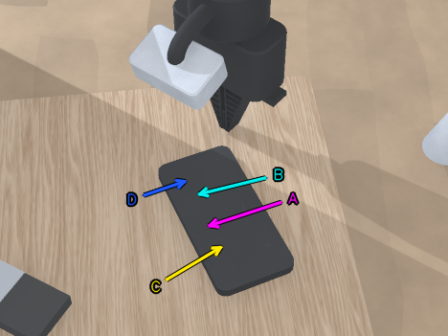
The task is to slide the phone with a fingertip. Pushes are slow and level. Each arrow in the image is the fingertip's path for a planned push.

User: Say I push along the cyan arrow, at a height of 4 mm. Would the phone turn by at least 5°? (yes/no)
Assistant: yes
